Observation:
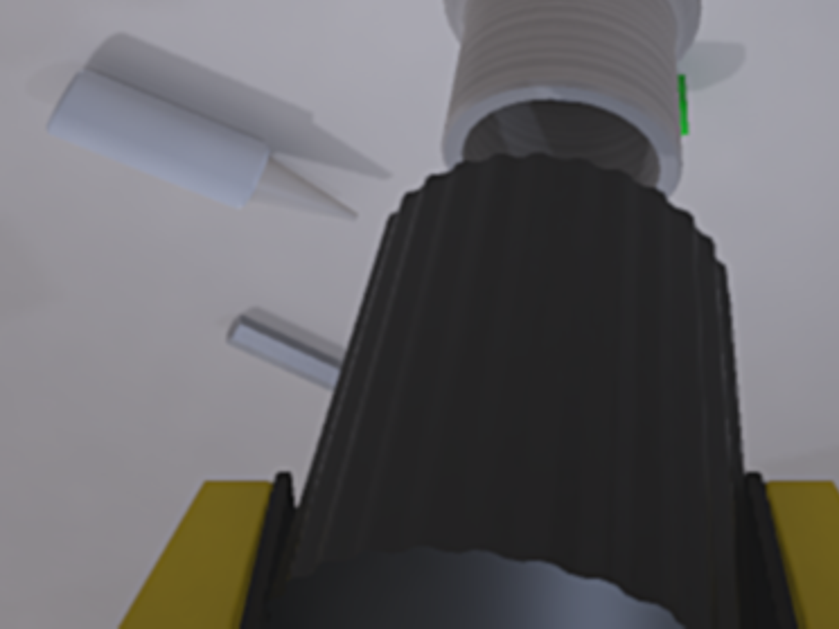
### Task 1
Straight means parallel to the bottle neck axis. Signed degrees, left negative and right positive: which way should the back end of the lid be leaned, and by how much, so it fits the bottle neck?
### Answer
+2°
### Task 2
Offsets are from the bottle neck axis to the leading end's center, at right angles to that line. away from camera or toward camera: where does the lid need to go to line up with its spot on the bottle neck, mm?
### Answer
away from camera, 2.9 mm
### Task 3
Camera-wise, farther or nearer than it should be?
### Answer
Nearer
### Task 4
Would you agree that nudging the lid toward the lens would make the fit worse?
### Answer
Yes
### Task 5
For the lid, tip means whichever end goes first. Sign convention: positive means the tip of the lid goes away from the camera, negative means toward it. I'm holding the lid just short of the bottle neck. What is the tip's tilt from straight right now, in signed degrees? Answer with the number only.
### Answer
6
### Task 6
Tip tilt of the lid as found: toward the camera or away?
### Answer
As found, the tip is tilted 6° away from the camera.
